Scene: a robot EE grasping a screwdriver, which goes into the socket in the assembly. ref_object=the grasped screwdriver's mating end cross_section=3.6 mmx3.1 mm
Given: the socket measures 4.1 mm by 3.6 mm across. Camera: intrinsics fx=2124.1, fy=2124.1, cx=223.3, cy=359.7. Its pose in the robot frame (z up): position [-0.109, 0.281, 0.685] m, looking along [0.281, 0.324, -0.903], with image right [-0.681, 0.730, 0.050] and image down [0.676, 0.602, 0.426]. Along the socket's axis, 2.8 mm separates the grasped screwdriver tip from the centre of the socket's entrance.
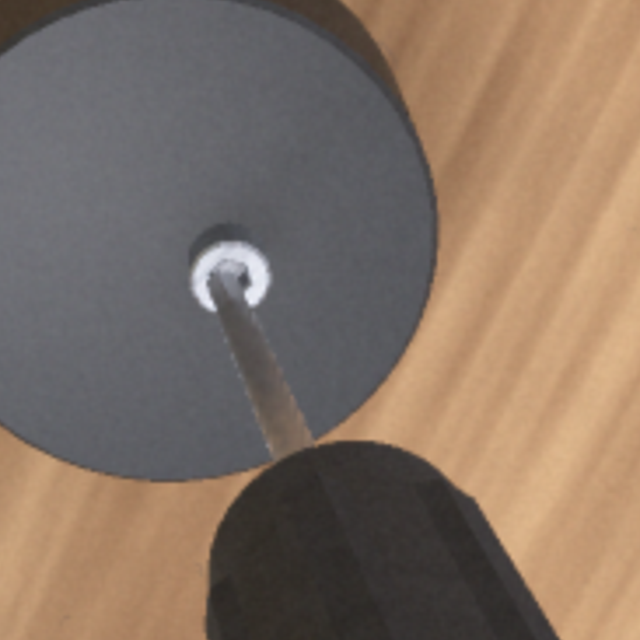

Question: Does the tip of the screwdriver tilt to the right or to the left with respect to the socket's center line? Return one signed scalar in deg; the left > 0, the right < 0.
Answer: +5

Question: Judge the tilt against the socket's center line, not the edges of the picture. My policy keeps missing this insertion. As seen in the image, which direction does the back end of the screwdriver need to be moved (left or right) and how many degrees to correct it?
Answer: Left, 5 degrees

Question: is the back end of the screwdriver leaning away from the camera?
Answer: no

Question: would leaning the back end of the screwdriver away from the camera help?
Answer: yes

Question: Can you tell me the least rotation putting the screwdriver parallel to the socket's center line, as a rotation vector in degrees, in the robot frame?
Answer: [0, 7, 0]

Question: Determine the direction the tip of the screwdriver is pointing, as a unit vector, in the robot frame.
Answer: [0.12, 0.00, -0.99]

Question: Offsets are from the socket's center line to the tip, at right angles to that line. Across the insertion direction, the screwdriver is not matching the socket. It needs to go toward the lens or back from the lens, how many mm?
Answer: Back from the lens, 0.8 mm.

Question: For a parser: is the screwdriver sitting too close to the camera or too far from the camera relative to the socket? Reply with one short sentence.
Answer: It is too close to the camera.

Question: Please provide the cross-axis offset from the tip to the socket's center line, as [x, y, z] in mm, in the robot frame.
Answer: [-0.1, 1.2, 0.0]

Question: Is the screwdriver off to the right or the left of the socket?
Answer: It's off to the left.

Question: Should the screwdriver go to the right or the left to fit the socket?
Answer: It should go to the right.

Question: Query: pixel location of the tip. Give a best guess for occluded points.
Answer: [222, 285]

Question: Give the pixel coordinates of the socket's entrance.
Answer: [230, 280]

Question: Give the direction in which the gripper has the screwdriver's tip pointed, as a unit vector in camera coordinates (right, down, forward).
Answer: [-0.13, -0.34, 0.93]

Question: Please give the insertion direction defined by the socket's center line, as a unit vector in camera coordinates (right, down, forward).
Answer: [-0.05, -0.43, 0.90]

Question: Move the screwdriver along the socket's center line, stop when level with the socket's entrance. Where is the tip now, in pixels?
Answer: [221, 274]
